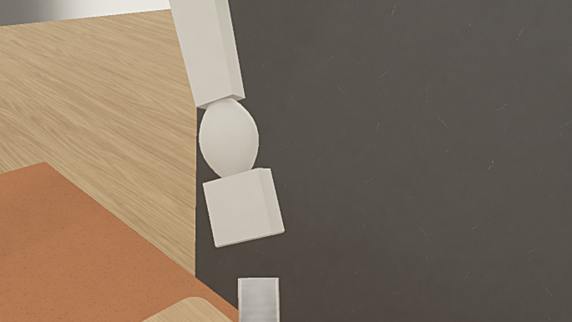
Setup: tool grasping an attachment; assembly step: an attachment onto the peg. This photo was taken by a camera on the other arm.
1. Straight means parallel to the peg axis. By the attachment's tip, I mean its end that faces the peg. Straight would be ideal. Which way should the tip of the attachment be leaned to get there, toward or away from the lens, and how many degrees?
Away from the lens, 8°
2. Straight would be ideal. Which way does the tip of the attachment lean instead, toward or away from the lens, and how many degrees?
Toward the lens, 8°
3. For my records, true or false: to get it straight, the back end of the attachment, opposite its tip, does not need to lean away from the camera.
True
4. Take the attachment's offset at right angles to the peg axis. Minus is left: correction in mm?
1.5 mm
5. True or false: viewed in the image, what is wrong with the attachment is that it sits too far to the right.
False
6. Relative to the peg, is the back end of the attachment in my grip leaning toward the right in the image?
No
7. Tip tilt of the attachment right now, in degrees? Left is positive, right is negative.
-12°
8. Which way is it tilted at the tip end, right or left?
right
